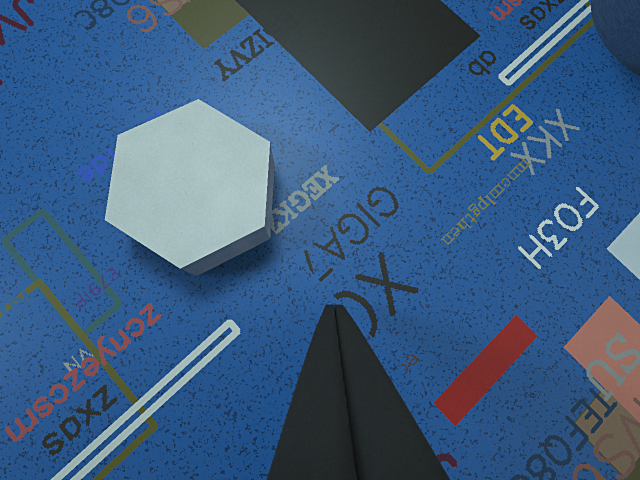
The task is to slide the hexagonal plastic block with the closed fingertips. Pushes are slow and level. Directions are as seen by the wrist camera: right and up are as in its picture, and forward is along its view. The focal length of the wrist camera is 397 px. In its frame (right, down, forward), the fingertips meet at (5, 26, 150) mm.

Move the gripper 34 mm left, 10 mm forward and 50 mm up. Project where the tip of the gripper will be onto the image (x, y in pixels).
(247, 180)

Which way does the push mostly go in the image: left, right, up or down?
up

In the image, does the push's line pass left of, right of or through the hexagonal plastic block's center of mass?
Right of it

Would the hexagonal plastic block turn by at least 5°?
Yes

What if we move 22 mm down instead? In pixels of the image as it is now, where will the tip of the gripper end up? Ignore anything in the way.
(334, 365)
